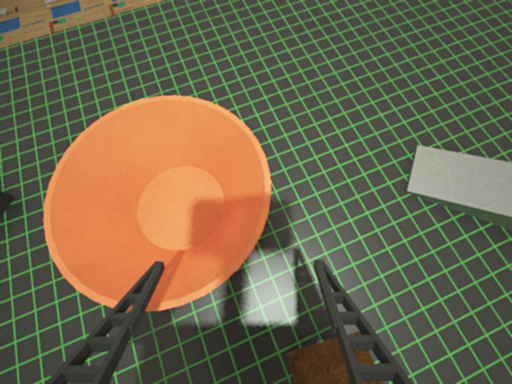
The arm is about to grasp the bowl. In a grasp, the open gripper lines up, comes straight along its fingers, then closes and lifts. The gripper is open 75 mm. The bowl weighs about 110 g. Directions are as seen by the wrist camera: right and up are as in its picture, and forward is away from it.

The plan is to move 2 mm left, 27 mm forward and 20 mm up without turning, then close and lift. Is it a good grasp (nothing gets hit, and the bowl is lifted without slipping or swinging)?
No.
